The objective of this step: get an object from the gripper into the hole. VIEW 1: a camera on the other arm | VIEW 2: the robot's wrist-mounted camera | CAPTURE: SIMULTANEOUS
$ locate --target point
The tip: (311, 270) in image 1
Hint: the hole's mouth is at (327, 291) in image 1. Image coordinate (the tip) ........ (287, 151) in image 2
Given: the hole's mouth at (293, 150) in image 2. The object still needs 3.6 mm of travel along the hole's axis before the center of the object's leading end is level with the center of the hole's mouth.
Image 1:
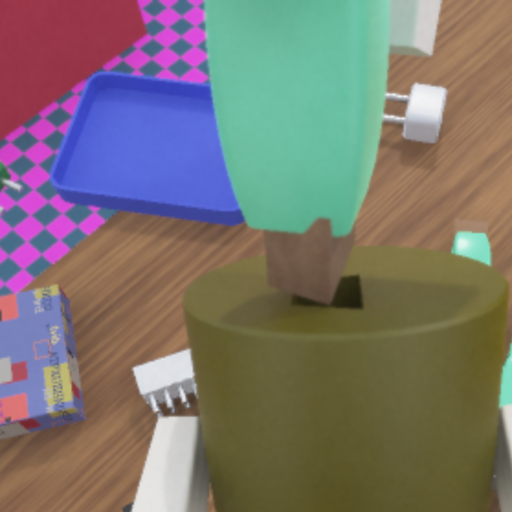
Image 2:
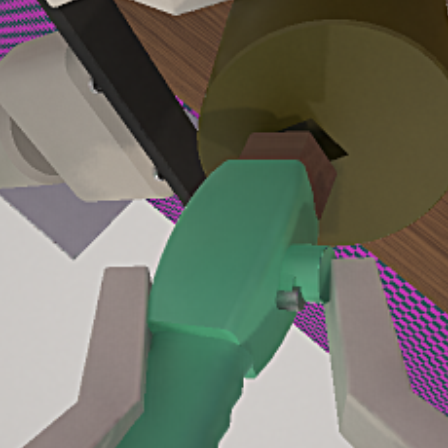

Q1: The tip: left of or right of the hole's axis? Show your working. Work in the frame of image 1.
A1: Tip at (311, 270), hole at (327, 291)
Gap along the axis ≈ 3.6 mm
Pushed straight in, it lands at (312, 292)
Its miss has a component of 14.9 px left
Scale that way ≈ 5.94 px/mm
Offset = 14.9 / 5.94 = 2.5 mm
=> Left
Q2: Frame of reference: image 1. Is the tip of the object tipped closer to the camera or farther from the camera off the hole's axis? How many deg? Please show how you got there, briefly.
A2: If it were straight, the object would be seen about 76° from end-on
It's seen about 61° from end-on
Its back end leans 76 - 61 = 15° closer to the camera, so its tip points farther from the camera
=> Farther, 15°
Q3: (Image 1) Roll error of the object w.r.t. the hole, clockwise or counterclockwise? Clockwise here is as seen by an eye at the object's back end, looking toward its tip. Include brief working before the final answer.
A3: Across its tip, its midline runs from (280, 267) to (342, 274)
Matched to the hole, that would run from (279, 270) to (342, 270)
So it's rolled about 12° clockwise
=> Clockwise
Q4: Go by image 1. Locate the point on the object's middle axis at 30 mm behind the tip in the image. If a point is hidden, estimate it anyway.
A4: (304, 69)
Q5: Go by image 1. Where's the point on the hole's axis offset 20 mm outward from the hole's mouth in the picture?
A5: (321, 163)
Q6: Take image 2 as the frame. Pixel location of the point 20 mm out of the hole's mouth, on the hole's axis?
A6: (286, 210)
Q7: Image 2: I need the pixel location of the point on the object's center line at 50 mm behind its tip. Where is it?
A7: (203, 347)
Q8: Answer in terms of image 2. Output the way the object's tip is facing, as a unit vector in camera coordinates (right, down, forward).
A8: [0.35, -0.80, 0.49]
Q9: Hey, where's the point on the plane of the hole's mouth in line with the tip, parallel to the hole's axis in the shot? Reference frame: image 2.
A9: (288, 141)
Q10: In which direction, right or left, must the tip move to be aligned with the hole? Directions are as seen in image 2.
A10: Right
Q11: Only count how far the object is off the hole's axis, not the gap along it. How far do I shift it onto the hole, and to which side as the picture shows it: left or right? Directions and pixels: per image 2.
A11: 1.3 mm to the right
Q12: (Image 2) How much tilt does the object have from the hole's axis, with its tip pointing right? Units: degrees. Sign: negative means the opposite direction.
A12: 12
